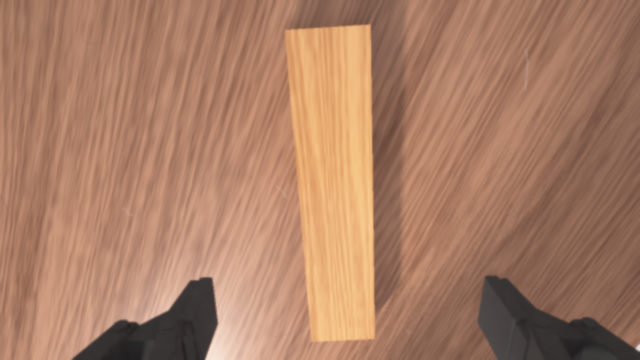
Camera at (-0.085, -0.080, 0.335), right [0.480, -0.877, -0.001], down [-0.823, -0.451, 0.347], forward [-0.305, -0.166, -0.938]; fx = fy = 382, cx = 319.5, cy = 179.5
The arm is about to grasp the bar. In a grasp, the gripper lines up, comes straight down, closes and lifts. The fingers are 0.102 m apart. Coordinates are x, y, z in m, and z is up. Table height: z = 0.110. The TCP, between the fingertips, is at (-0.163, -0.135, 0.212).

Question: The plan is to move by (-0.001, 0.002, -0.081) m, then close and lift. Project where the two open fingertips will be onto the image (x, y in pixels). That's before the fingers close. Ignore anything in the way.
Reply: (248, 212) and (422, 211)

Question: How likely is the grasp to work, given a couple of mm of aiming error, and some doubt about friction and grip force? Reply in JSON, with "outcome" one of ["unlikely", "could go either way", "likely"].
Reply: {"outcome": "unlikely"}

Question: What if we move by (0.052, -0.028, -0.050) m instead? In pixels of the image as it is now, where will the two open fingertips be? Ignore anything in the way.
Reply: (339, 179) and (552, 178)

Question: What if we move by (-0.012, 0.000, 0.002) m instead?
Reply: (202, 326) and (464, 325)
